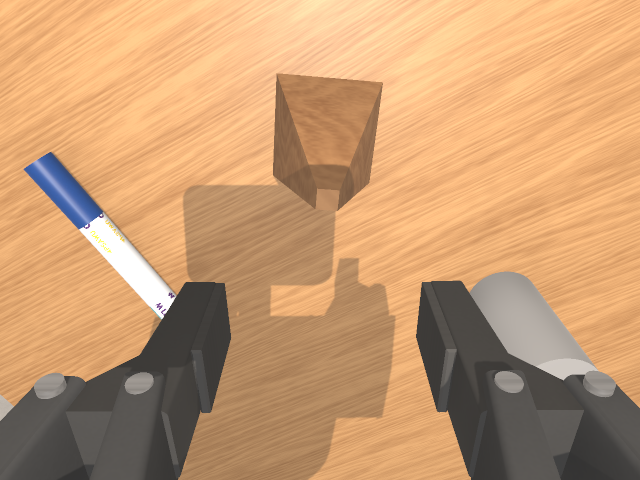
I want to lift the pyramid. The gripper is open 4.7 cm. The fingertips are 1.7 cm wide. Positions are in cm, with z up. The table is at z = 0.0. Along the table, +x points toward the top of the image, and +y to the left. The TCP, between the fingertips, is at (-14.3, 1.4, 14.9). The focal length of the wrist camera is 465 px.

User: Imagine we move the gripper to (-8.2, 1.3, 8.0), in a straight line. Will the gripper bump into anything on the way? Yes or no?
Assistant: No
